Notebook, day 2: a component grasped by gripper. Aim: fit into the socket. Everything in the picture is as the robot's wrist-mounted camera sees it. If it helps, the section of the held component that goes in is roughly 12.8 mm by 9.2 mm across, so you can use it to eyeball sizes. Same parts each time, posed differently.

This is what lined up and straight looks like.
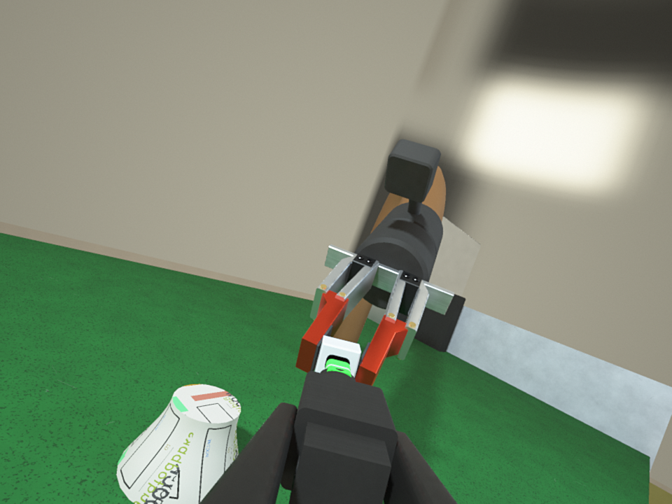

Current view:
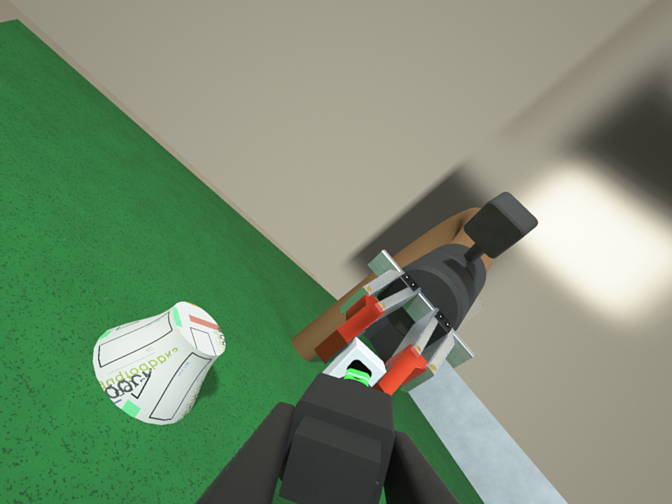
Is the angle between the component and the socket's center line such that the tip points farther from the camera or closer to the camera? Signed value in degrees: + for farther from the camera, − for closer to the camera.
7.0

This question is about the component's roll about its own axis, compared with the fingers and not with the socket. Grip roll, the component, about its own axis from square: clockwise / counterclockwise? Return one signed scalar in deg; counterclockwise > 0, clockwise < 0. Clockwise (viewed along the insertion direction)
-0.4
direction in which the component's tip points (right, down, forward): [0.15, 0.08, 0.99]

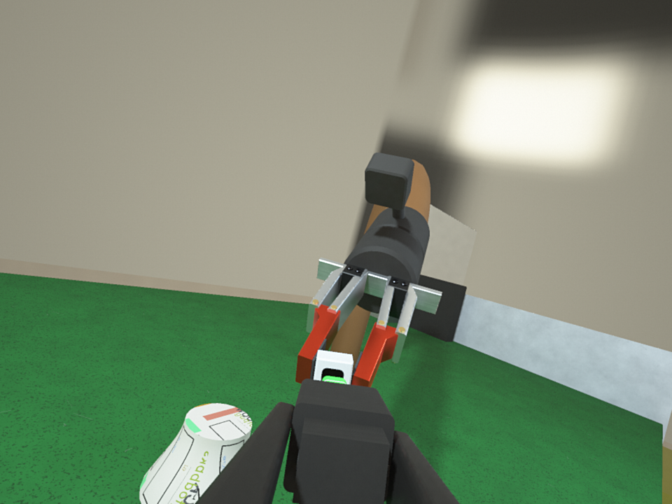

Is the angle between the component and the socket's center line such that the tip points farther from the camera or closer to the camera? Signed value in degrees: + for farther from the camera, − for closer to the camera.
8.0

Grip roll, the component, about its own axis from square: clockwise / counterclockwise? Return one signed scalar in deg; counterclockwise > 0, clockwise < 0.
6.1
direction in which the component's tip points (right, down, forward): [-0.03, 0.14, 0.99]

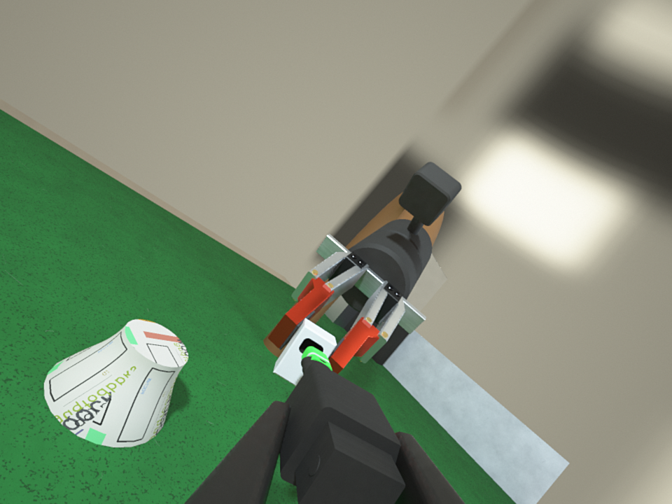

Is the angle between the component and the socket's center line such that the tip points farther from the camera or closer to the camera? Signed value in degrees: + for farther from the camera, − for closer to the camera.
-3.5

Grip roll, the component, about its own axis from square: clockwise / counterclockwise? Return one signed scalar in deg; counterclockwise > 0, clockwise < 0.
-20.0
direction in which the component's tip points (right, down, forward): [-0.18, -0.10, 0.98]

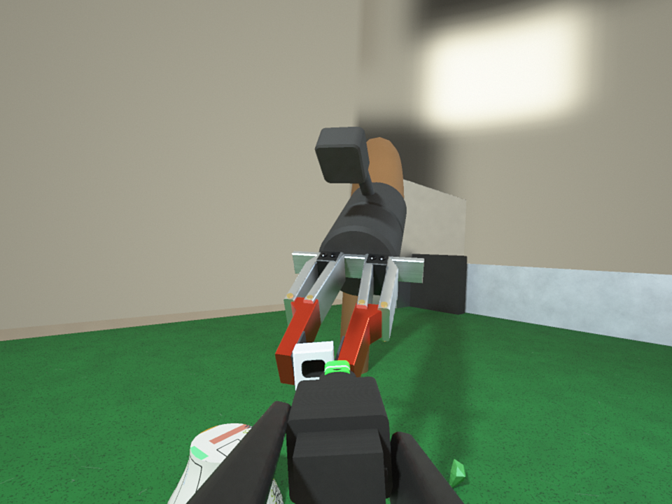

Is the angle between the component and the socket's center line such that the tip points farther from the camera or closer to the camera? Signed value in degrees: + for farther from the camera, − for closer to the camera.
0.0

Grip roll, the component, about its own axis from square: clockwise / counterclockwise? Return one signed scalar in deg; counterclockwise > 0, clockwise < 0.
17.3
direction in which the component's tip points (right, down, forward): [0.00, 0.00, 1.00]

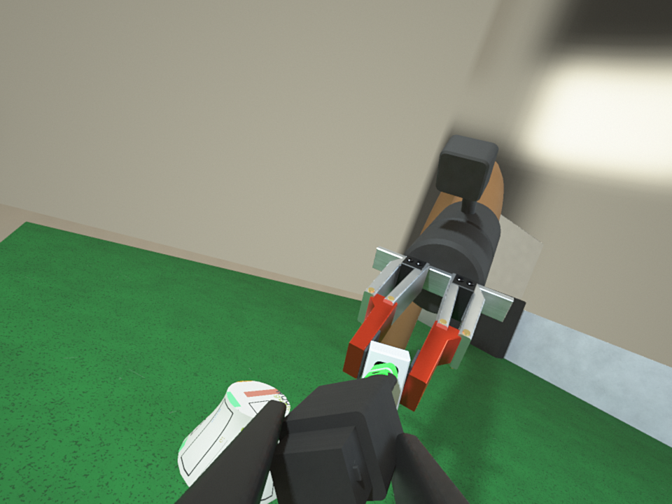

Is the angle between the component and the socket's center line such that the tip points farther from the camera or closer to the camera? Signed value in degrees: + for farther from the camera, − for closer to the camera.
0.0

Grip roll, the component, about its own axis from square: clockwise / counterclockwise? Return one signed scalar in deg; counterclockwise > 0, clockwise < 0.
32.4
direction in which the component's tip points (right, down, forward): [0.37, 0.00, 0.93]

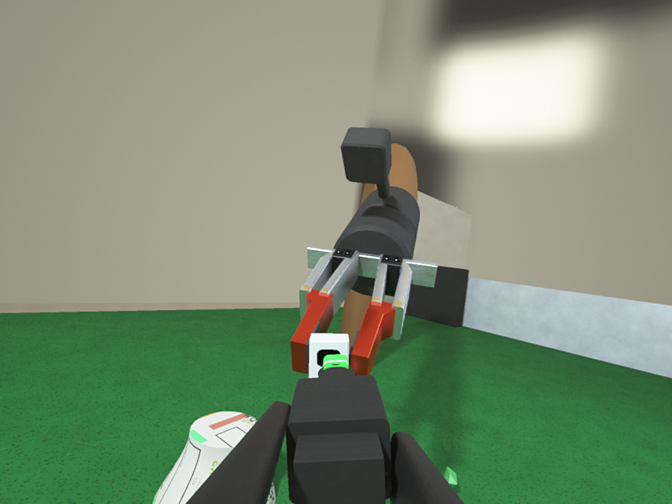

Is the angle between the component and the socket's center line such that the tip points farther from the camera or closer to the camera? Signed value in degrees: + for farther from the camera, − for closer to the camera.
-3.6

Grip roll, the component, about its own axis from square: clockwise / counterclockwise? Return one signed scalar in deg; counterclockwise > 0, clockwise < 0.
16.5
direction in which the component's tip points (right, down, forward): [-0.01, -0.05, 1.00]
